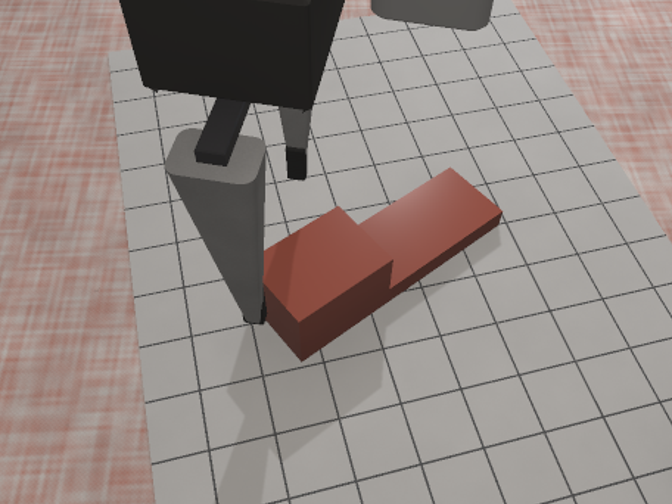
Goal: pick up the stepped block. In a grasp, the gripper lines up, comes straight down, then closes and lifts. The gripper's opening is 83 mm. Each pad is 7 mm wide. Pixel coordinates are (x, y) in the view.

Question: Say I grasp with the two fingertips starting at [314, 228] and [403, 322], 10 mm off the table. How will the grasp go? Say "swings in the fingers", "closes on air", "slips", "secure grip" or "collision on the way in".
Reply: secure grip
